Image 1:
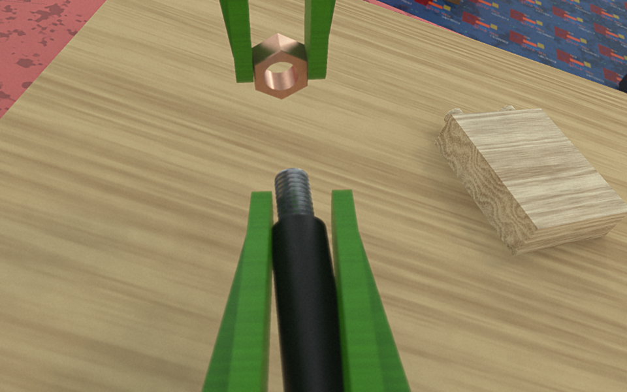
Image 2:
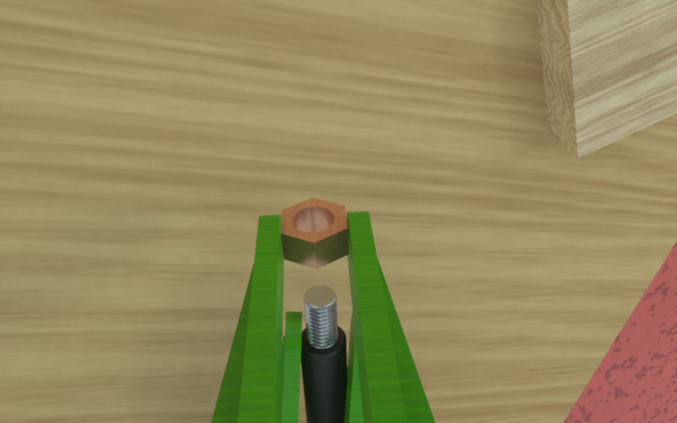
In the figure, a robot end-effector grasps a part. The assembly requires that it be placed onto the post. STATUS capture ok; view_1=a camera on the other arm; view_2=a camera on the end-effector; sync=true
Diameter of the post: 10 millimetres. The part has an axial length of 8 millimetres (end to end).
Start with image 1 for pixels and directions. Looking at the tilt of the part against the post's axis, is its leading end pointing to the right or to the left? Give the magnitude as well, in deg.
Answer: right, 1.6 deg

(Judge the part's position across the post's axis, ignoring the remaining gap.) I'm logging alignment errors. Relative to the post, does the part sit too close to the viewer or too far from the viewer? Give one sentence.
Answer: It sits too close to the viewer.

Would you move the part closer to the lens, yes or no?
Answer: No
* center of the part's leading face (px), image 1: (281, 76)
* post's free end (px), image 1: (291, 179)
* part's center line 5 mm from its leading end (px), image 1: (279, 66)
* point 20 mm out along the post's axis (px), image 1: (285, 130)
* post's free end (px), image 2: (319, 295)
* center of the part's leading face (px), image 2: (316, 245)
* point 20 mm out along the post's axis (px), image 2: (316, 243)
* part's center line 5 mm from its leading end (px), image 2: (314, 230)
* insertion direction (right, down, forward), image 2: [0.03, 0.80, 0.59]
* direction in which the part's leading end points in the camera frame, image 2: [0.06, 0.80, 0.60]
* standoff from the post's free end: 30 mm
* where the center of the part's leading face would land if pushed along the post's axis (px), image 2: (321, 327)
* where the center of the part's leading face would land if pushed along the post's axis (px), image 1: (290, 146)
